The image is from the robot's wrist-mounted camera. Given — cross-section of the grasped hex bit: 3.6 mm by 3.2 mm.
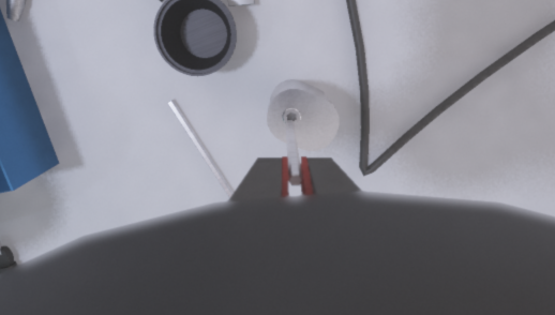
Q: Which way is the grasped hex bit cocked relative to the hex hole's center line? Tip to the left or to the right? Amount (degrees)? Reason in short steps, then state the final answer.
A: Tip at (289, 123)
50 mm back along its center line: (293, 157)
If it were straight, that would be at (292, 159)
The difference has a component of 0.8 px to the right
At about 3.31 px/mm, that's 0.8 / 3.31 = 0.2 mm
Its tail end leans asin(0.2 / 50) = 0° that way
Answer: 0°
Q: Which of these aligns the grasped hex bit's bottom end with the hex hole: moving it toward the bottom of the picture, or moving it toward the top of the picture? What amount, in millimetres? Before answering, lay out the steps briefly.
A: Tip at (289, 123), hex hole at (291, 117)
Gap along the axis ≈ 2.3 mm
Pushed straight in, it lands at (289, 122)
Its miss has a component of 5.3 px toward the bottom of the picture
Scale that way ≈ 2.33 px/mm
Offset = 5.3 / 2.33 = 2.3 mm
Answer: Up, 2.3 mm
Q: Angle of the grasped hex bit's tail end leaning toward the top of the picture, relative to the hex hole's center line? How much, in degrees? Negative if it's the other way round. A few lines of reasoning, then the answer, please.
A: Tip at (289, 123)
50 mm back along its center line: (293, 157)
If it were straight, that would be at (292, 159)
The difference has a component of 1.7 px toward the top of the picture
At about 3.16 px/mm, that's 1.7 / 3.16 = 0.5 mm
Its tail end leans asin(0.5 / 50) = 1° that way, so its tip points toward the bottom of the picture
Answer: +1
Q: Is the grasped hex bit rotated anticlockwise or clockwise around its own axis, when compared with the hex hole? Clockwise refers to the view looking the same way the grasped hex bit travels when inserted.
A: Anticlockwise
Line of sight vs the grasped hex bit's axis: 12°
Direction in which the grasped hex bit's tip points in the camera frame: [-0.01, -0.29, 0.96]
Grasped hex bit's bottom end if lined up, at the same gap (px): (291, 118)
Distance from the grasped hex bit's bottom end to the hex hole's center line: 2.4 mm
